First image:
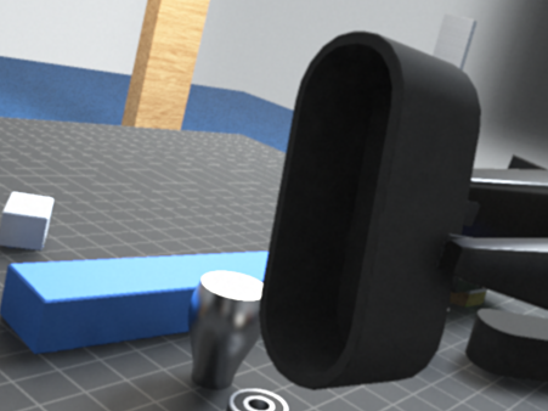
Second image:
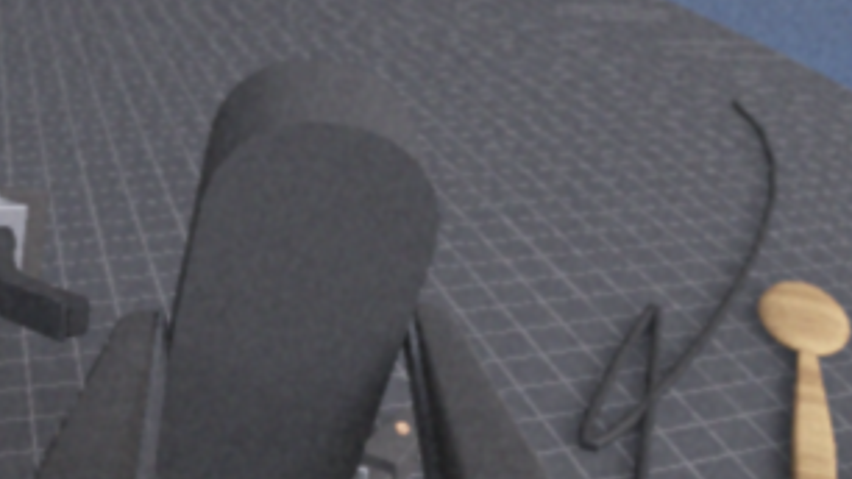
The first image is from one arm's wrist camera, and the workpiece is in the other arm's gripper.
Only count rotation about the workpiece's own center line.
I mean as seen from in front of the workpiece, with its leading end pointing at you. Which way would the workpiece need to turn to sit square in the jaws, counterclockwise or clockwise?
clockwise
